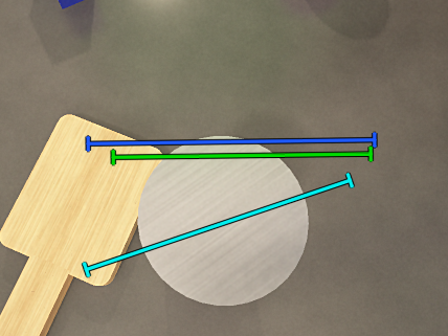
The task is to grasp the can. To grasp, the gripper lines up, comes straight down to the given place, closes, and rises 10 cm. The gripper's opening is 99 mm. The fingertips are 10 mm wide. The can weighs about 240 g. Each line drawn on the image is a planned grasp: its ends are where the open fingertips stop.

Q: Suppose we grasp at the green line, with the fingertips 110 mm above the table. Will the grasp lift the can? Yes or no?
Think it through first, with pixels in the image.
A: Open fingertips: (113, 157) and (370, 153)
Way in: clear.
The fingers overlap it by 24 mm from their tips.
They meet a corner or a slope.
That's too steep for friction to hold.
Answer: No
